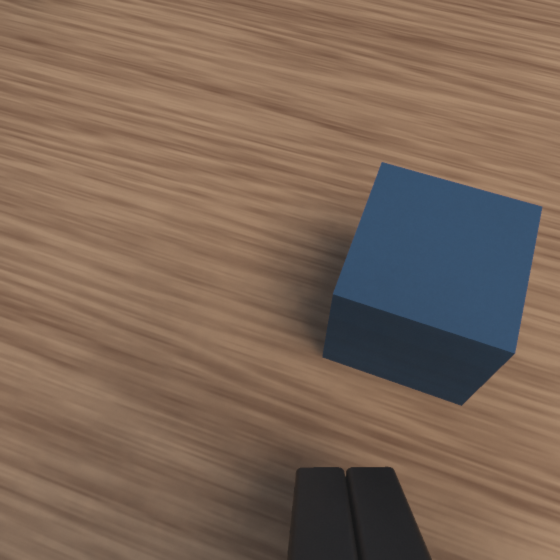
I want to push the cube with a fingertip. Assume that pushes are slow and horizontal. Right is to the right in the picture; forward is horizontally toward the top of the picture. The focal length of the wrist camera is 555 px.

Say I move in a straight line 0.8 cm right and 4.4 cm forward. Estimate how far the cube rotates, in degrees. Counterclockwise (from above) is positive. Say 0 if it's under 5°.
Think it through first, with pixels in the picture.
The push goes from (344, 492) to (373, 262).
In the picture, it goes mostly up.
The center of mass is at (423, 288). Projected to the push's height, it's at (424, 284).
The push's line passes left of the center of mass.
Pushing up, left of the center of mass, turns it clockwise.
Answer: -26

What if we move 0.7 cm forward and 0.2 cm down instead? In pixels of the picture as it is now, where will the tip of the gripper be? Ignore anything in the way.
(341, 453)

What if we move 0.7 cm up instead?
(348, 487)

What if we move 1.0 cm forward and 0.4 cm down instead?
(339, 436)
